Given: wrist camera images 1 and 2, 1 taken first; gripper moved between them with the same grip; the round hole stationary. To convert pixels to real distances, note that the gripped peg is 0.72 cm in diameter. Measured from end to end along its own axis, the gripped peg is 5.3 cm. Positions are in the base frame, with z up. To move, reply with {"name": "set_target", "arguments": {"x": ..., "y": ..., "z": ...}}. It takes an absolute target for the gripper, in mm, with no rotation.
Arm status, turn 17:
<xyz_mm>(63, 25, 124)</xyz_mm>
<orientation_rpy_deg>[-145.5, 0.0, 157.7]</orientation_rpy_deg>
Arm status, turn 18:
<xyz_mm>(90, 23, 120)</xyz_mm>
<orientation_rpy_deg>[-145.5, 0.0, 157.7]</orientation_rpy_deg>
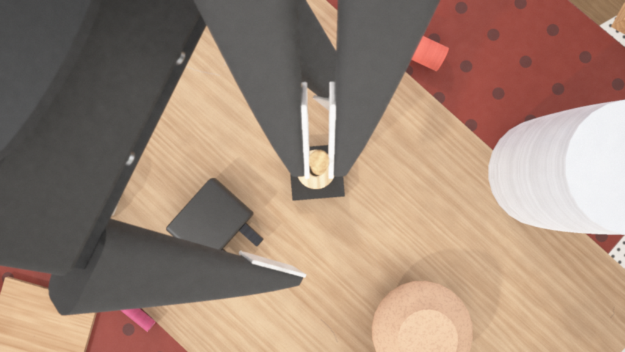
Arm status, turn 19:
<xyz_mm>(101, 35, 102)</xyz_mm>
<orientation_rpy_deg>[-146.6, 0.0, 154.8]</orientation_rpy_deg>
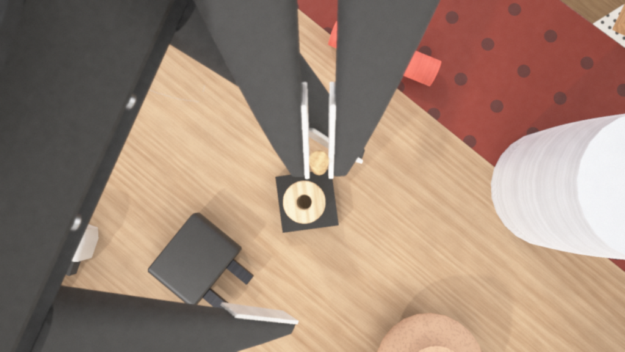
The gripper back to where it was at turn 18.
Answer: {"name": "set_target", "arguments": {"x": 90, "y": 23, "z": 120}}
